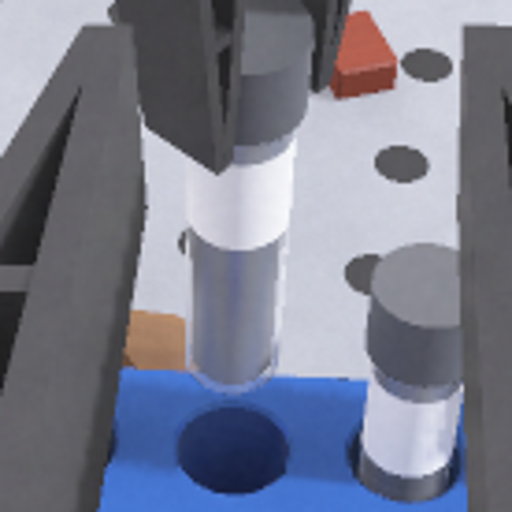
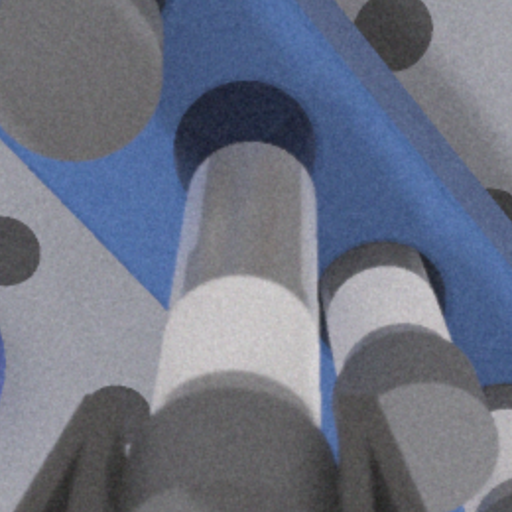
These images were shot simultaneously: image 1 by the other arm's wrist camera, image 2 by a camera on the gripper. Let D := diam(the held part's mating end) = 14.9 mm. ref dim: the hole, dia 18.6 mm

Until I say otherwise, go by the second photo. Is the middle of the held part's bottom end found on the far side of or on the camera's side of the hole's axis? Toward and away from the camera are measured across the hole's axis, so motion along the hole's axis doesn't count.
Camera's side
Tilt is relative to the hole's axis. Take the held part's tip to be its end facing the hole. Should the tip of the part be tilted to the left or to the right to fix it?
The tip should be tilted to the left.
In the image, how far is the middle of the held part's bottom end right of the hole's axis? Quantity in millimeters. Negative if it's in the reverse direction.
0.2
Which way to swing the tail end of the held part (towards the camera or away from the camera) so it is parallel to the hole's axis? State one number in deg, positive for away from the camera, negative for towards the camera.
-2
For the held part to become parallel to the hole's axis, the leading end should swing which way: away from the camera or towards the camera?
Away
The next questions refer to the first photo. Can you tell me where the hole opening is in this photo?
[232, 446]
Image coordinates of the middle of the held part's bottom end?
[231, 359]
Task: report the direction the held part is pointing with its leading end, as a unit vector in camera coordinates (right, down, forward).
[-0.04, 0.67, 0.74]
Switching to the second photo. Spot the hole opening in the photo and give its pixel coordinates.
[244, 154]
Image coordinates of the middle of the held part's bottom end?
[251, 200]
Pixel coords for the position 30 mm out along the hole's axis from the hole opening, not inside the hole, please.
[255, 242]
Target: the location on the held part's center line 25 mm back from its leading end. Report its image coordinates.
[244, 298]
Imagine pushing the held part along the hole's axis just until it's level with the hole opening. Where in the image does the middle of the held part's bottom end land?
[245, 144]
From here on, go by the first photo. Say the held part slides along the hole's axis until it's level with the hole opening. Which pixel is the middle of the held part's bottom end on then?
[227, 442]
